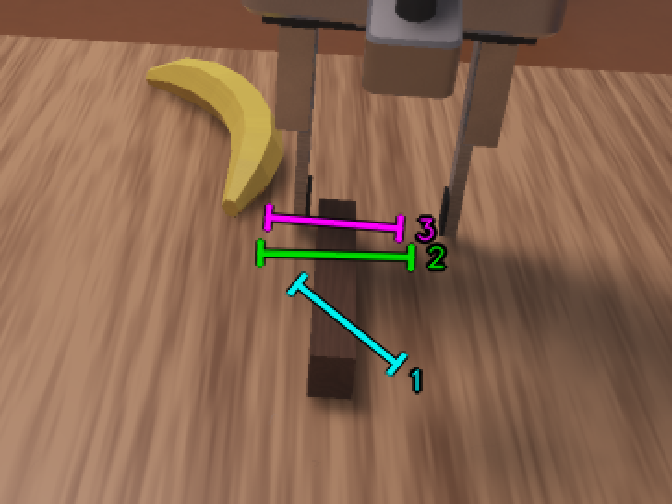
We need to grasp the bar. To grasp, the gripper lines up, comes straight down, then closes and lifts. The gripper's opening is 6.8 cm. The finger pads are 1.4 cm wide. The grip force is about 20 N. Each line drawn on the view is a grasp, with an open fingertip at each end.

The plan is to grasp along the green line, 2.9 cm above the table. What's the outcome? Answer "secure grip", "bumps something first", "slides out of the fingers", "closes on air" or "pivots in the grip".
closes on air
